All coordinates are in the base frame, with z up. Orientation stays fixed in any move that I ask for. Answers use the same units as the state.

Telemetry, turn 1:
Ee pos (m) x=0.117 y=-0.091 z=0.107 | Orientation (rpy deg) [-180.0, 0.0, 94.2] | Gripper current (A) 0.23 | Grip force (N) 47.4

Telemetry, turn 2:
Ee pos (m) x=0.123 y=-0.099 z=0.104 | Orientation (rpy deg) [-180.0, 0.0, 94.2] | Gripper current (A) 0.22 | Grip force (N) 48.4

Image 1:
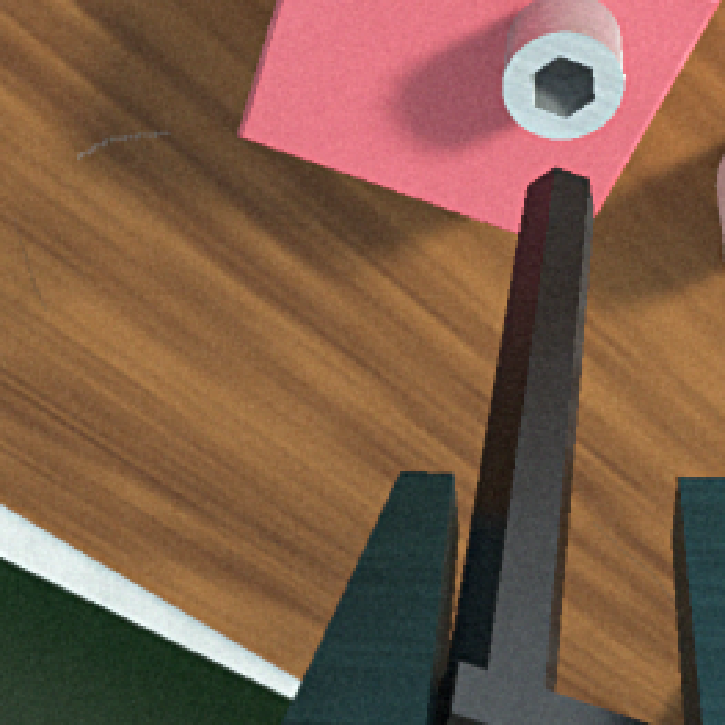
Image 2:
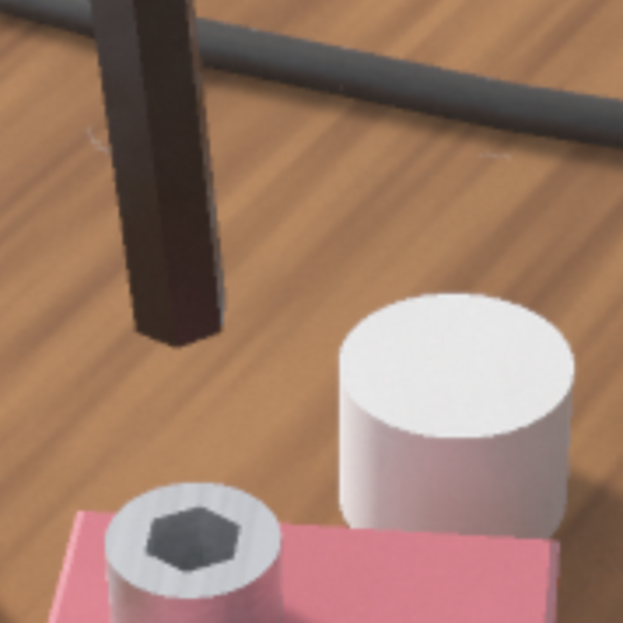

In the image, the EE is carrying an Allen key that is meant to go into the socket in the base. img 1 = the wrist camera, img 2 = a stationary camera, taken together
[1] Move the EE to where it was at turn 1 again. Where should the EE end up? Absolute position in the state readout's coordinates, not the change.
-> x=0.117 y=-0.091 z=0.107
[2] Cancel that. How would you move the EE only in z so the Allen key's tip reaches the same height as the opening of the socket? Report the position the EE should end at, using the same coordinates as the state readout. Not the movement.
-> x=0.123 y=-0.099 z=0.081
